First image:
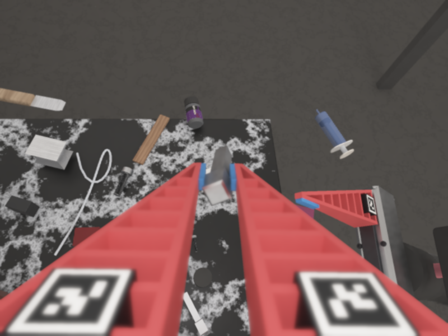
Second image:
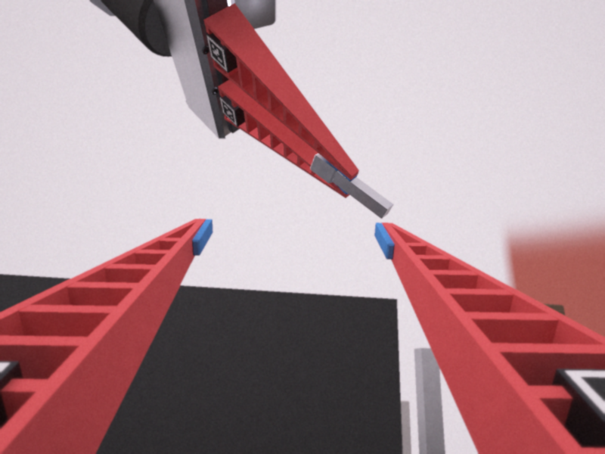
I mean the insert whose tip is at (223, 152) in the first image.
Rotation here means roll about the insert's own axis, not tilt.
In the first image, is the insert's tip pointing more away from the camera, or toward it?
Away

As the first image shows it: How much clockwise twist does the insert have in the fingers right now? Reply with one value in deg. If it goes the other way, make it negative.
-26.4
